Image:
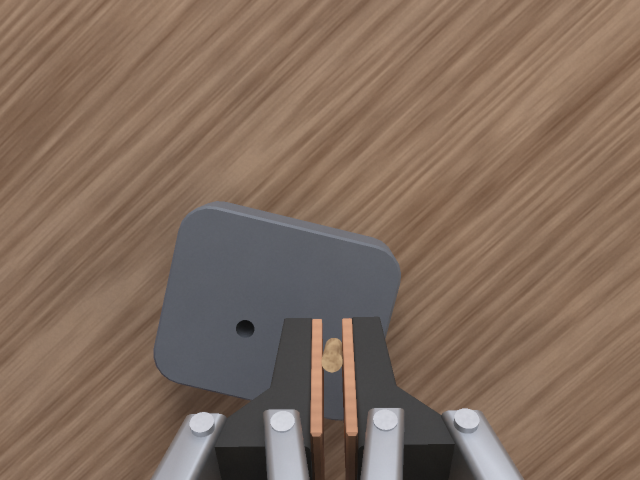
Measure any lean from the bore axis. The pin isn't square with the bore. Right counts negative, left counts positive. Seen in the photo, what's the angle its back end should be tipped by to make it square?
-4°

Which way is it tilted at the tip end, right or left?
right

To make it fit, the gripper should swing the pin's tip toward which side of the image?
Left

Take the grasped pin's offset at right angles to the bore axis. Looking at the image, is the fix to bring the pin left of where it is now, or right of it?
The fix is to bring it left.

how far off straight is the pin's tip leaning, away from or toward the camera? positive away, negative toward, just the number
+11°

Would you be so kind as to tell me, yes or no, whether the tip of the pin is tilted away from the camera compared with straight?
Yes

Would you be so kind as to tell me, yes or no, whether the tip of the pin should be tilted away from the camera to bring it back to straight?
No
